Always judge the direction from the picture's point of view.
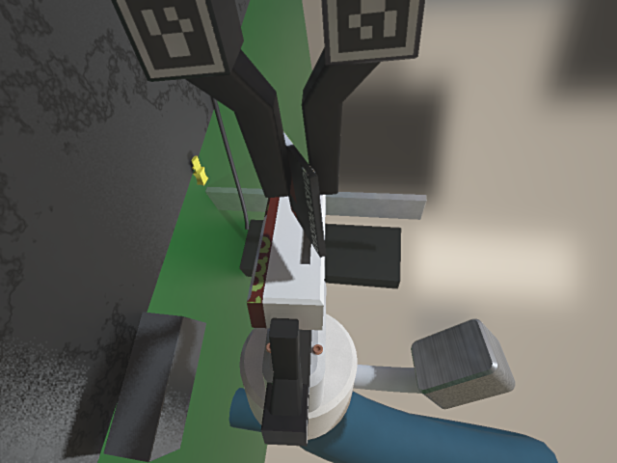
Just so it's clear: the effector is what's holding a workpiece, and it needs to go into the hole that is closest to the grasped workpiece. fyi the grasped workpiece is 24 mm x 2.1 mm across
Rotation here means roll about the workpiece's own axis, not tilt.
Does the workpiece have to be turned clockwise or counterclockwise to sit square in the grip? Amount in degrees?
Clockwise, 26°
